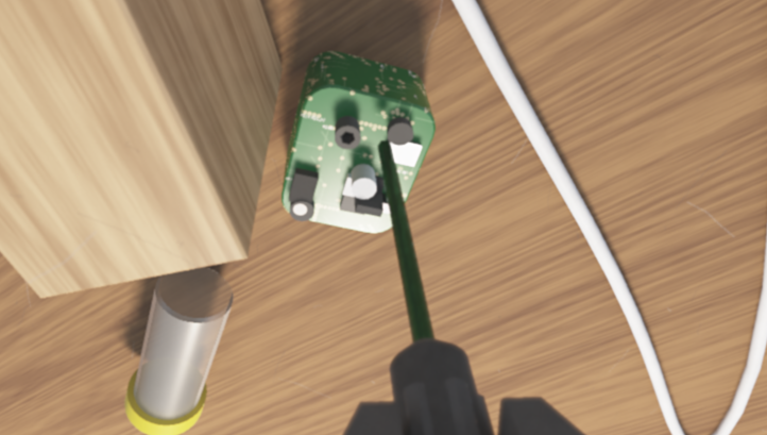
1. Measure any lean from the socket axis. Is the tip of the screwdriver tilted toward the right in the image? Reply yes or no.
no
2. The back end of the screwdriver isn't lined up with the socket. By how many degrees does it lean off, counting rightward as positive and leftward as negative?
+2°
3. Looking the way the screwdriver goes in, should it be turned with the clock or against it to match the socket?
With it
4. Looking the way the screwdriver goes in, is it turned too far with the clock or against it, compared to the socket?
Against it
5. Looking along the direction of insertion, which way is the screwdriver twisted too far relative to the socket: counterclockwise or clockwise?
counterclockwise
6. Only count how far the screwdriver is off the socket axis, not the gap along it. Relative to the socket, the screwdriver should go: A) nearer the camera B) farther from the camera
A
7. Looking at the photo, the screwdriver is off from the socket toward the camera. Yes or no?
No
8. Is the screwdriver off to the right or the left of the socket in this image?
The right
